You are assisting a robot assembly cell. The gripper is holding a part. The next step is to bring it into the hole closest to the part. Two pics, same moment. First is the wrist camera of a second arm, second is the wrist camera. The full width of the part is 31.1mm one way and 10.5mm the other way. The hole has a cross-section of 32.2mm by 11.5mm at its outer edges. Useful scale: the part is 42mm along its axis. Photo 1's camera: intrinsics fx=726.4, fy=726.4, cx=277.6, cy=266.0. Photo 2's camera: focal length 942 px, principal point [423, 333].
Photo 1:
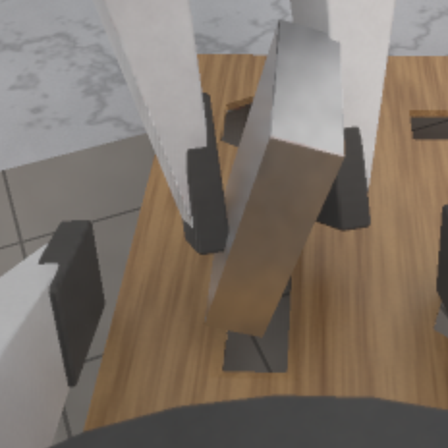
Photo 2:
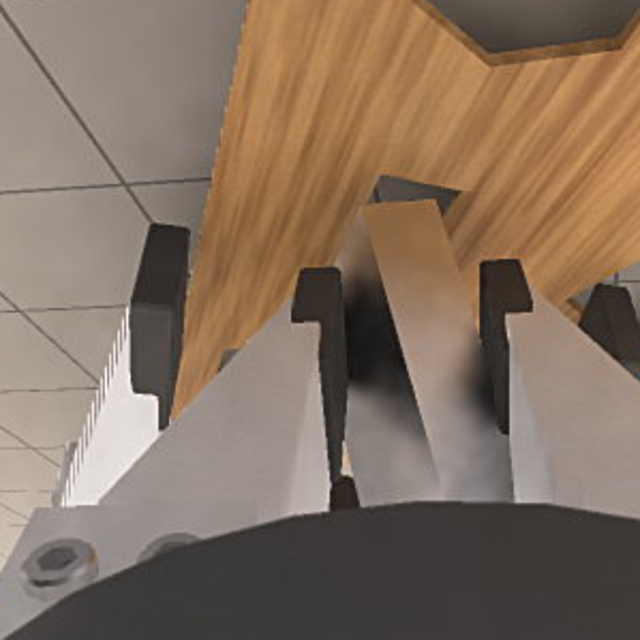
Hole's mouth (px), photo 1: [260, 298]
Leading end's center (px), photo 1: [239, 266]
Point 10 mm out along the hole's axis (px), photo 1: [258, 262]
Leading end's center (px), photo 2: [368, 260]
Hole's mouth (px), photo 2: [388, 247]
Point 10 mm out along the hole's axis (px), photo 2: [386, 306]
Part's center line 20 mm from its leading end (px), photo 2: [404, 387]
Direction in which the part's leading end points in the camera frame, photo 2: [-0.27, -0.90, 0.36]
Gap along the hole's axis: 5 mm
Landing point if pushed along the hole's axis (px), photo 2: [369, 230]
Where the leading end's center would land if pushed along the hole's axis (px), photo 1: [241, 284]
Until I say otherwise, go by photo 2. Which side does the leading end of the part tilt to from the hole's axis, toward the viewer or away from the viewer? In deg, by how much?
Toward, 4°
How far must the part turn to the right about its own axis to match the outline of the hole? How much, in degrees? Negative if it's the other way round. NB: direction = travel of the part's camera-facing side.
1
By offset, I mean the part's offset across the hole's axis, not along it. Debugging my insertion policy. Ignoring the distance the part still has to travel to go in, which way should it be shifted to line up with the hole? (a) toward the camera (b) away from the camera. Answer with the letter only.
b
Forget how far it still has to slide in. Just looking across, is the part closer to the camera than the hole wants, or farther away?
closer
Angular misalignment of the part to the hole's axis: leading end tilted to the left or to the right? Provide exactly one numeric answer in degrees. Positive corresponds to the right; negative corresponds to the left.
-17
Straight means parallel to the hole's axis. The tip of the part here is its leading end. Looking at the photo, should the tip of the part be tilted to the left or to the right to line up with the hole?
To the right.
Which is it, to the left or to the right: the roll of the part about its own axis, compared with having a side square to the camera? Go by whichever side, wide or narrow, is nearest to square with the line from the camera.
Right
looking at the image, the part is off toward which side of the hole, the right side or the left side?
the left side
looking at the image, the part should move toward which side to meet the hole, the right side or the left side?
the right side
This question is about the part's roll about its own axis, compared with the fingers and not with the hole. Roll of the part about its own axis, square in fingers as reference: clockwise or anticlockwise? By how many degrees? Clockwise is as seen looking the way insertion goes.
Clockwise, 18°
